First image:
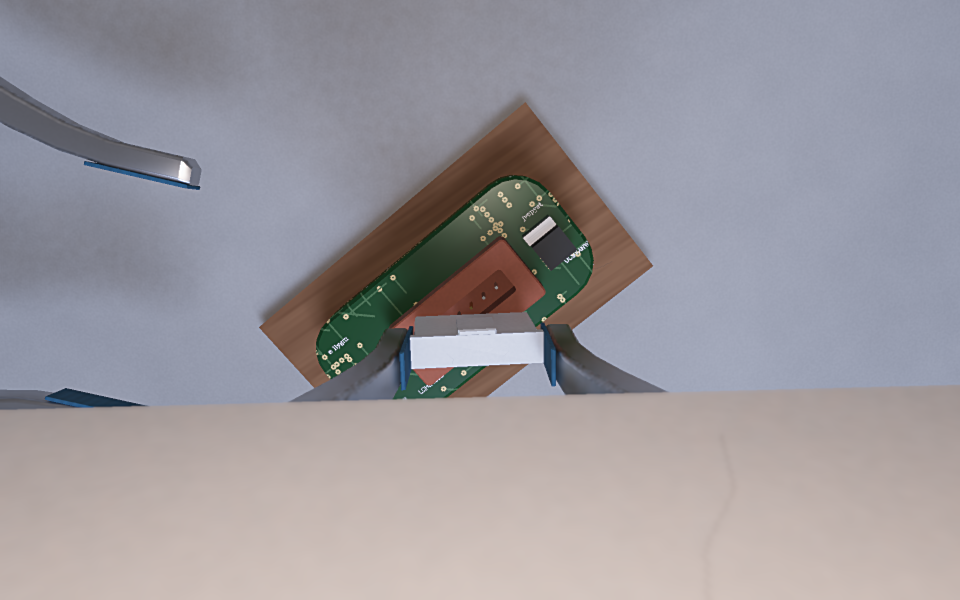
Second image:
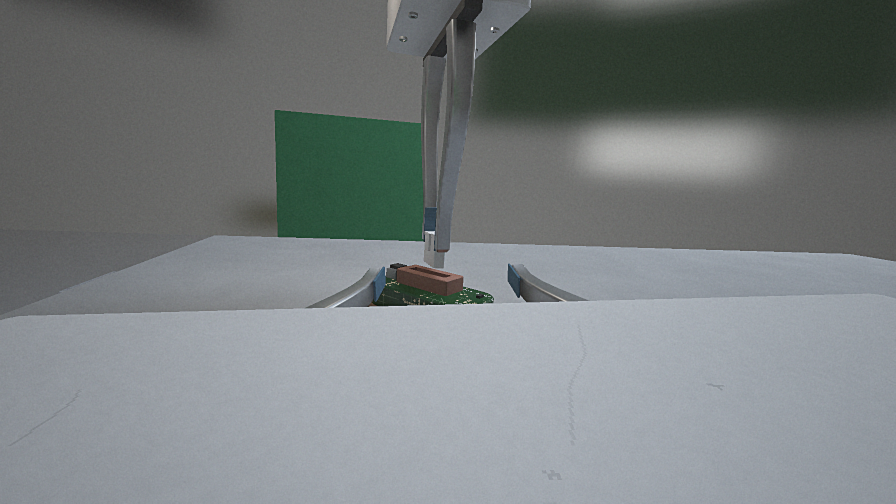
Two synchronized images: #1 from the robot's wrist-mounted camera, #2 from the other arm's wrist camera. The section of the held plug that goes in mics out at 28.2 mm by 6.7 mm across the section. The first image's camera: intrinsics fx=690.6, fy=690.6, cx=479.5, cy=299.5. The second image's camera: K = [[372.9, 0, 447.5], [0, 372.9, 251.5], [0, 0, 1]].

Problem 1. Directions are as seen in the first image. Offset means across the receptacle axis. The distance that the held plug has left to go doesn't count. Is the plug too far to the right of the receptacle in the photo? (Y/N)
Y
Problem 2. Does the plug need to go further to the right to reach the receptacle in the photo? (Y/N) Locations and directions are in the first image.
N
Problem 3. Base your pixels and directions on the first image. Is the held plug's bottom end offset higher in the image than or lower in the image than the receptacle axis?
Lower
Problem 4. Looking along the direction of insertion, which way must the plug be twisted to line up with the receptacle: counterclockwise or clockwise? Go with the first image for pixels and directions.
counterclockwise
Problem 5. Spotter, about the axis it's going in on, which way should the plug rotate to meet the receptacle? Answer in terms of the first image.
Counterclockwise
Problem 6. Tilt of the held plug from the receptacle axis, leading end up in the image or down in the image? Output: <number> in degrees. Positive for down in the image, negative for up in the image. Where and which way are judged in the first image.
-2
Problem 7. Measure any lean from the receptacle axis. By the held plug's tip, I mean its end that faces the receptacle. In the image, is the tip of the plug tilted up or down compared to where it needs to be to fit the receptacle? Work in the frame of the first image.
up
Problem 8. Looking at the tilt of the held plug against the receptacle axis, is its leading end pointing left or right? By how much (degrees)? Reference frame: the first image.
Left, 4 deg
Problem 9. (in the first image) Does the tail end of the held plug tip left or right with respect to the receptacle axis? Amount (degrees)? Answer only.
Right, 4 deg
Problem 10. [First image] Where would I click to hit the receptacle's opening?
(464, 314)
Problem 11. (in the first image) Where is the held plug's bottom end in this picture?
(471, 327)
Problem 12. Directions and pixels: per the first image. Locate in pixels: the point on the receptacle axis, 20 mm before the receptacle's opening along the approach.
(463, 333)
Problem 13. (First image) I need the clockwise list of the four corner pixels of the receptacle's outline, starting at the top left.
(412, 338), (499, 268), (517, 290), (431, 359)
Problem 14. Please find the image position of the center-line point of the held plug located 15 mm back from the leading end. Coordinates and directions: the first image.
(476, 344)
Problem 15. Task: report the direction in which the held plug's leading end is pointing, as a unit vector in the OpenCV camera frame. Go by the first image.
[-0.08, -0.23, 0.97]
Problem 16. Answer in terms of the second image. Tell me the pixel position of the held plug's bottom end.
(433, 264)
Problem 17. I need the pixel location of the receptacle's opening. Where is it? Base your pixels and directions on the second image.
(429, 272)
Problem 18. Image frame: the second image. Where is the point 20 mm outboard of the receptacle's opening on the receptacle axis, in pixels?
(431, 240)
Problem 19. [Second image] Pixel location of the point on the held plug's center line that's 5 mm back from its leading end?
(433, 256)
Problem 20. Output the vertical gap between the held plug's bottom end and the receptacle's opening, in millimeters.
4.3 mm
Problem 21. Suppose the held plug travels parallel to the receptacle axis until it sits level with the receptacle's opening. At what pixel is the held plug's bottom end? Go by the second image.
(432, 271)
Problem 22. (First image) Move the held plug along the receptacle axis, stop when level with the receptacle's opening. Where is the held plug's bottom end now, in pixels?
(471, 323)
